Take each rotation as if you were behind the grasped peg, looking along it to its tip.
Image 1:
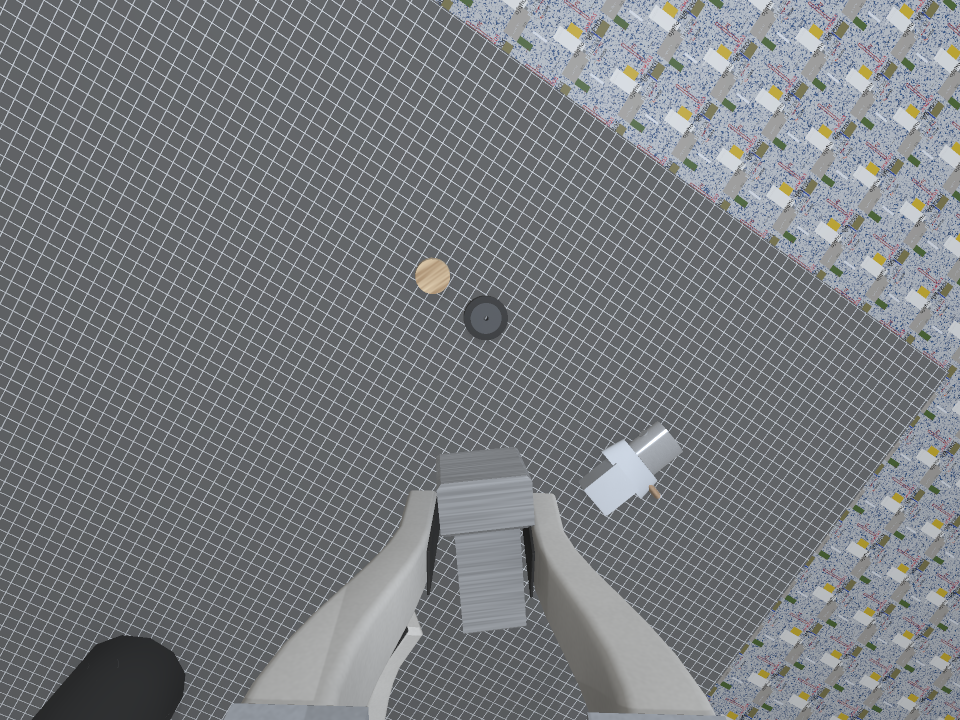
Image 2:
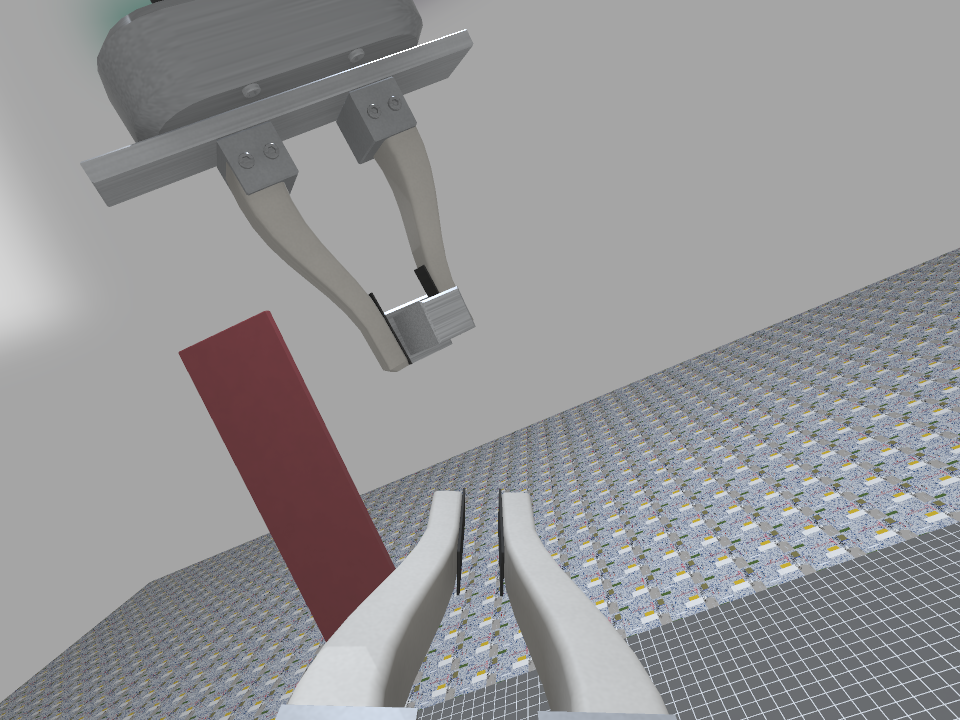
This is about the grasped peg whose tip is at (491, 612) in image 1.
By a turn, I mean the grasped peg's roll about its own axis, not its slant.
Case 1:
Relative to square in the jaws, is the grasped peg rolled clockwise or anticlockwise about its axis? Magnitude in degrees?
Anticlockwise, 6°
